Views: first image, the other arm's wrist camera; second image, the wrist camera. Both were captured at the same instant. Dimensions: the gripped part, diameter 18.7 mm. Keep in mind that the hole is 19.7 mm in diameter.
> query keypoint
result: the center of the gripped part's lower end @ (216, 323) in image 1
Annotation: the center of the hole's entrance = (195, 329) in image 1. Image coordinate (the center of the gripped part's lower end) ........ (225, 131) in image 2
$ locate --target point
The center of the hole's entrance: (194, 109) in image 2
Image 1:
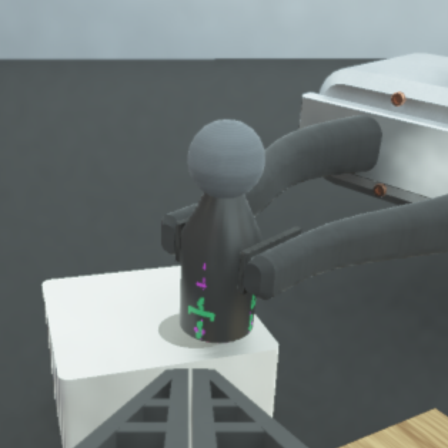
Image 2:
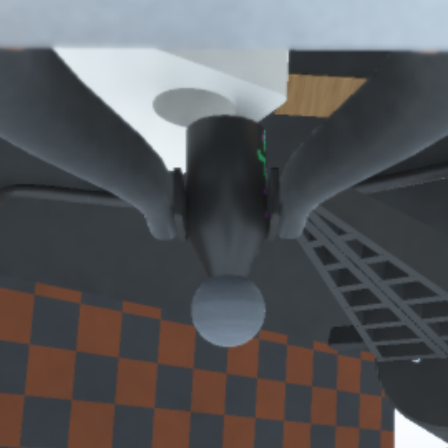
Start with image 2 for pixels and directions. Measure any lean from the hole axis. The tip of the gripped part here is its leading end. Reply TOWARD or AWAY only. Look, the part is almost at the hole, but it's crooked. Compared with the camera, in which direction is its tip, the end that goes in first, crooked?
TOWARD
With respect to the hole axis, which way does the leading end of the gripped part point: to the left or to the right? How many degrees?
4.0° left
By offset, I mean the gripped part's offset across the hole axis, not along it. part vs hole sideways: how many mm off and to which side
7.5 mm, right
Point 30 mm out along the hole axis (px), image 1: (196, 221)
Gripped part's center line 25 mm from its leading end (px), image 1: (221, 233)
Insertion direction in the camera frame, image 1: [-0.01, 0.89, 0.46]
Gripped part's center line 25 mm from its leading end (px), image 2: (227, 235)
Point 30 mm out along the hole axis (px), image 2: (186, 232)
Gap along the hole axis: 4.8 mm
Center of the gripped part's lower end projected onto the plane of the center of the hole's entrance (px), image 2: (226, 112)
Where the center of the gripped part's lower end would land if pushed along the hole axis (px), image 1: (215, 339)
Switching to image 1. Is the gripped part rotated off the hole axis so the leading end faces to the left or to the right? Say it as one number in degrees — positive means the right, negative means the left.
-1.4
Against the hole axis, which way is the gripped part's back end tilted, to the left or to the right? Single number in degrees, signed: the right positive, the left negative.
1.4
